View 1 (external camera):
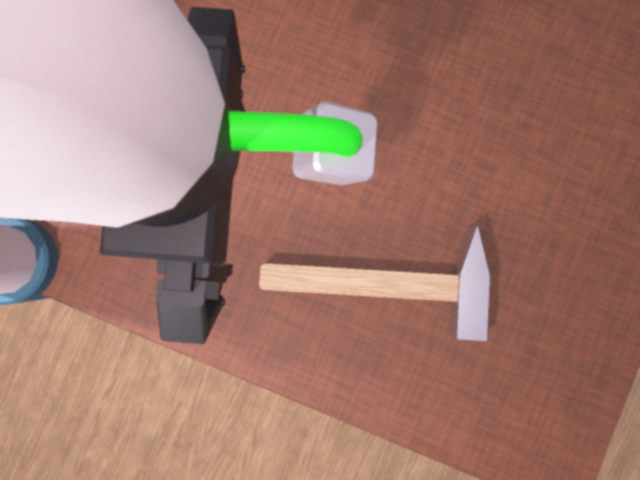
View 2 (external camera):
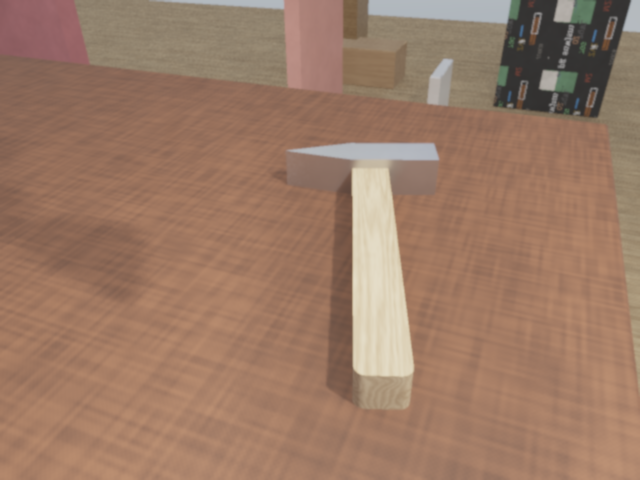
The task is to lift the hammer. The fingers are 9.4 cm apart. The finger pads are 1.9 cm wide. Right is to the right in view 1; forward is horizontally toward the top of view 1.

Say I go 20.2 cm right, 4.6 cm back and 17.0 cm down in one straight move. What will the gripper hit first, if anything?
The hammer
